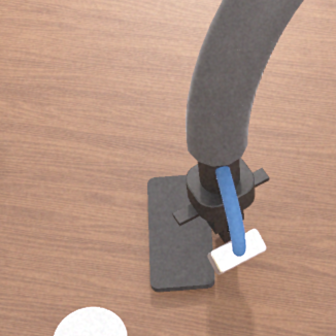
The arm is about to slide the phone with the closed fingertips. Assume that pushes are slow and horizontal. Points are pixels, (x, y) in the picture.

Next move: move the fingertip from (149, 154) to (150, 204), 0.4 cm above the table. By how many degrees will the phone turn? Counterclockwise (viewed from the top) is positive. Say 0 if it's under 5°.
12
